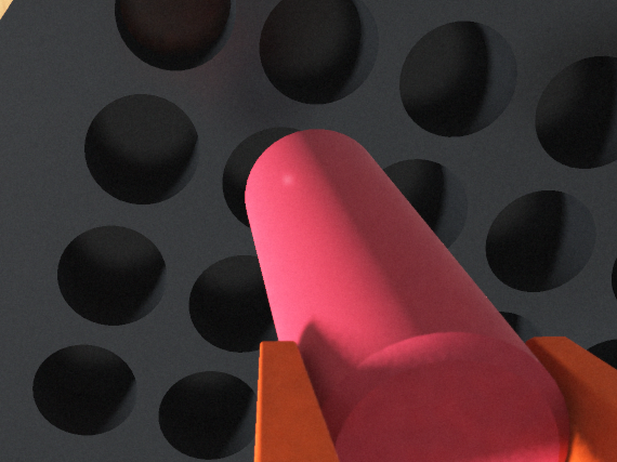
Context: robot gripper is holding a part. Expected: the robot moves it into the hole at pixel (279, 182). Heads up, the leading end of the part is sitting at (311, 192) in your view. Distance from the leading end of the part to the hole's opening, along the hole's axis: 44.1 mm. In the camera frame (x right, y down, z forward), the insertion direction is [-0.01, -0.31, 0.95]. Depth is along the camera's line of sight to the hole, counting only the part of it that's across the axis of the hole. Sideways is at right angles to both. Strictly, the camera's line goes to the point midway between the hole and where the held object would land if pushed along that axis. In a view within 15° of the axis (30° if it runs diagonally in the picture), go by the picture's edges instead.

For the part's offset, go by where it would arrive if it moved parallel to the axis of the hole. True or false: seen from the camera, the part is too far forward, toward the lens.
True
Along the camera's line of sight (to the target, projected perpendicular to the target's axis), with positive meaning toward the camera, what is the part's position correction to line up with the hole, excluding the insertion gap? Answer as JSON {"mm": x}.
{"mm": -11.3}
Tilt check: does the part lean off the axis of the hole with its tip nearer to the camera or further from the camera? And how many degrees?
0 degrees
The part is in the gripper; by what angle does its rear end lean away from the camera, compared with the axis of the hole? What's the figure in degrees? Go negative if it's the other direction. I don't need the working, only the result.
0
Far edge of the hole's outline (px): (299, 230)
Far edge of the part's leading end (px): (332, 241)
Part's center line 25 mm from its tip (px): (335, 238)
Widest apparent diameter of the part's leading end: 117 px
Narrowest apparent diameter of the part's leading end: 107 px
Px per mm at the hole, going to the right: 3.9
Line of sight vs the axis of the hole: 20 degrees
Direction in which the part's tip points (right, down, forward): [-0.02, -0.30, 0.95]
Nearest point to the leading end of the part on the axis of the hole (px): (304, 250)
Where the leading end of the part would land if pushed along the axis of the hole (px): (284, 134)
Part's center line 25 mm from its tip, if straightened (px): (334, 239)
